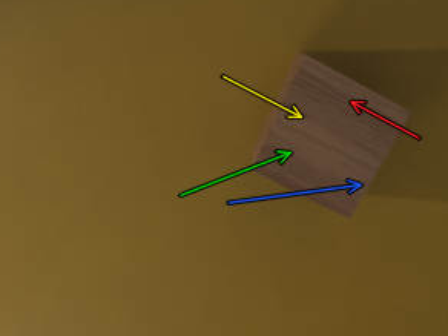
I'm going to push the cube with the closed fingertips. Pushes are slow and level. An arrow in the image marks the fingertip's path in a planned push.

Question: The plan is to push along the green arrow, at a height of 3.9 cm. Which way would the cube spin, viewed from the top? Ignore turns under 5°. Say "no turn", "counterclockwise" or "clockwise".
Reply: no turn

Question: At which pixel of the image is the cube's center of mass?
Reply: [323, 133]

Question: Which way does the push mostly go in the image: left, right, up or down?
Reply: right

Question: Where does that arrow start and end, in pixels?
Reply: From [180, 195] to [290, 152]
